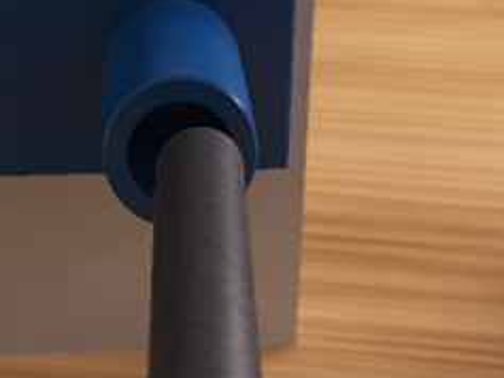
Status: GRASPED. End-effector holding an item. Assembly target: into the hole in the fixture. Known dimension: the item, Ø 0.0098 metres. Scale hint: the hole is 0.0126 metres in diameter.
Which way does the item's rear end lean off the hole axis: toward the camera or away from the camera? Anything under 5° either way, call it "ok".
ok

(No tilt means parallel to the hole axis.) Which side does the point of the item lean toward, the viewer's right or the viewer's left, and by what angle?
The viewer's right, 2°

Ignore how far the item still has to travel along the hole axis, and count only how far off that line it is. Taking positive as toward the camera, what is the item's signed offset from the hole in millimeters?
+1 mm

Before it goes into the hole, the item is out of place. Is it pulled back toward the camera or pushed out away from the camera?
Pulled back

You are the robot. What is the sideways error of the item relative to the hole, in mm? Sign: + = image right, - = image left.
+2 mm

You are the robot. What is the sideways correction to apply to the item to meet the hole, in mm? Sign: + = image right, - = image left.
-2 mm
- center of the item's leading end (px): x=199, y=171
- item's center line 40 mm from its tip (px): x=204, y=356
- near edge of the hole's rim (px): x=174, y=101
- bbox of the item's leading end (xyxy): [155, 127, 243, 212]
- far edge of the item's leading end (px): x=204, y=213
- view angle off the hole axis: 21°
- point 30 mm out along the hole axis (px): x=191, y=272
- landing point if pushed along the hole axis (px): x=196, y=145
